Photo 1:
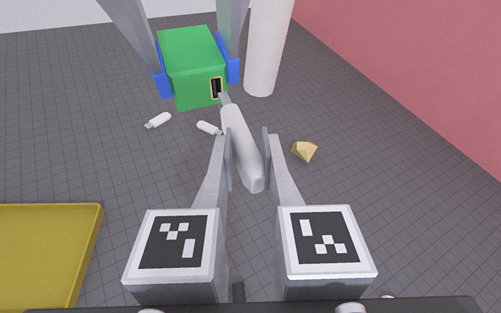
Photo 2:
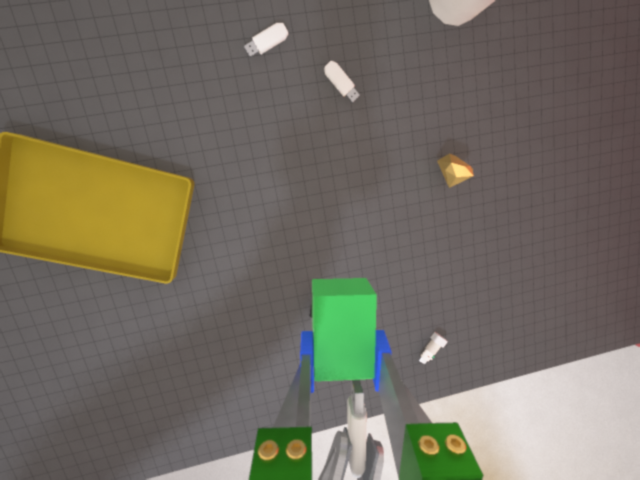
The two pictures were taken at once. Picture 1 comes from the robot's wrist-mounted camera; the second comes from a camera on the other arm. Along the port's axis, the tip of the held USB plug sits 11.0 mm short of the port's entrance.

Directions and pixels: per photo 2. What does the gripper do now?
It's lined up and straight, so guide it straight in.
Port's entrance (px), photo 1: (216, 88)
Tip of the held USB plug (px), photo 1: (222, 101)
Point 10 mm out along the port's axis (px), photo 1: (221, 100)
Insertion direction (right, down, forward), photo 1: [-0.33, -0.77, 0.55]
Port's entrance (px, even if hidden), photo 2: (357, 366)
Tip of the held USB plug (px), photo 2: (357, 385)
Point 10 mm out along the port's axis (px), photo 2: (356, 383)
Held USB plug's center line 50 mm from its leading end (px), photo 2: (355, 466)
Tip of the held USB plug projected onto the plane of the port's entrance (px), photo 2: (357, 366)
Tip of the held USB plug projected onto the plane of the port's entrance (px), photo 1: (217, 88)
